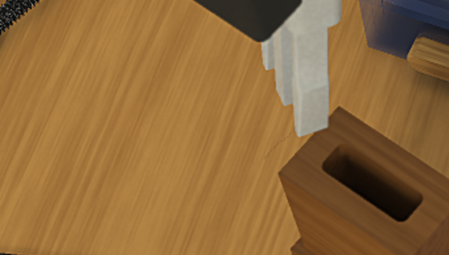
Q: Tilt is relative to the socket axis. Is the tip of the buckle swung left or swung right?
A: It's swung left.

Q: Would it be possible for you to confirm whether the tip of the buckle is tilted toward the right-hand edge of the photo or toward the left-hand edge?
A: It is tilted toward the left-hand edge.

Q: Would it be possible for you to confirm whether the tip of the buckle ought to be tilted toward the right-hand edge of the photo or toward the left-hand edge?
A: It ought to be tilted toward the right-hand edge.

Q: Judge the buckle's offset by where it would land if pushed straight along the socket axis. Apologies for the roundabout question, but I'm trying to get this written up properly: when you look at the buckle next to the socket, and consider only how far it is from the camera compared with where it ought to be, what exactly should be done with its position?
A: Move it closer to the camera

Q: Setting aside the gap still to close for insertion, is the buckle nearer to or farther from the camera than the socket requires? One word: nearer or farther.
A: farther

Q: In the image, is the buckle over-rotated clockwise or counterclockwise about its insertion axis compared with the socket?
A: clockwise

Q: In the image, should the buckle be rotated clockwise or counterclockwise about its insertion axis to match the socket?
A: counterclockwise

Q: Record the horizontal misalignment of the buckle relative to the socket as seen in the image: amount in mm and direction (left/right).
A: 8.5 mm left
